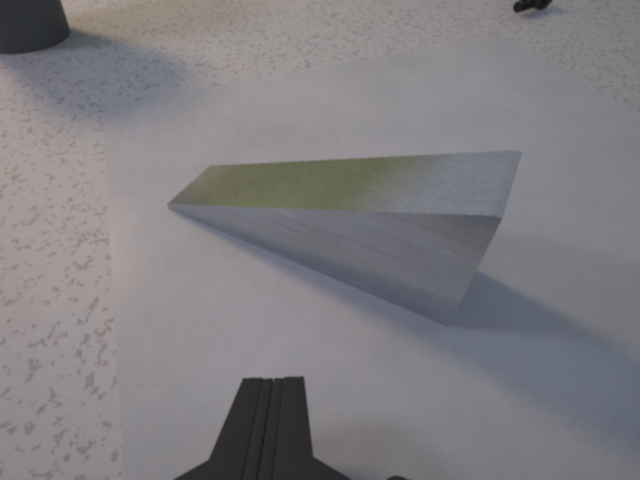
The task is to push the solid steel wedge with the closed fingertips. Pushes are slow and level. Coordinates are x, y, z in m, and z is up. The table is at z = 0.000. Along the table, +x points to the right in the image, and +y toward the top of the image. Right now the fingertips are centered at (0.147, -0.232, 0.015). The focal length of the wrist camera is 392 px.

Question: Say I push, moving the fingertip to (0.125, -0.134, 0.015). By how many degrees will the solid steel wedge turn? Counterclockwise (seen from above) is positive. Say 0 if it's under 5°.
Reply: -23

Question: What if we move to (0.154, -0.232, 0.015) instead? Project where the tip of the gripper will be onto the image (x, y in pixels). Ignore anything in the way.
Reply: (302, 396)

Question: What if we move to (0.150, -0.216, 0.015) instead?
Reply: (288, 337)

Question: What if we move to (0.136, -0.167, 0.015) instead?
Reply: (256, 210)

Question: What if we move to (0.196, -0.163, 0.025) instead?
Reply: (428, 182)

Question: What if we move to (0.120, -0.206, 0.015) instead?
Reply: (189, 304)
